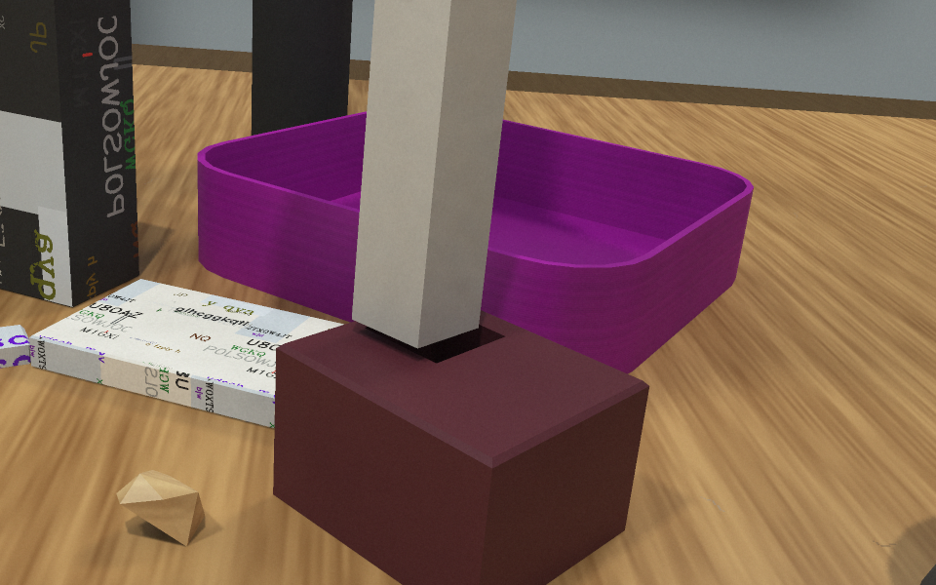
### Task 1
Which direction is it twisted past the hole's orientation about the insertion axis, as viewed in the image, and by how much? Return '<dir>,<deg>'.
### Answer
counterclockwise,1.9
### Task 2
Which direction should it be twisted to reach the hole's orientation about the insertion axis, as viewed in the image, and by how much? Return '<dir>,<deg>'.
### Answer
clockwise,1.9
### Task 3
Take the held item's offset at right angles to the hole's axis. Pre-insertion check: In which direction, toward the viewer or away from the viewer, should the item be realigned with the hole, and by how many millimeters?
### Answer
Away from the viewer, 3.2 mm
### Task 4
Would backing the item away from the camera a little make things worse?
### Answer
No
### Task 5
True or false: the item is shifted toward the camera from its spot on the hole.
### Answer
True
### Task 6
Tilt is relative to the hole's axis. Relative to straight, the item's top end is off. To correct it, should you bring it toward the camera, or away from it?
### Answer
toward
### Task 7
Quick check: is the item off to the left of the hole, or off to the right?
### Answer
It's off to the left.
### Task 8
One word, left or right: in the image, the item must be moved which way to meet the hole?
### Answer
right
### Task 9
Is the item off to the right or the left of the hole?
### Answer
It's off to the left.
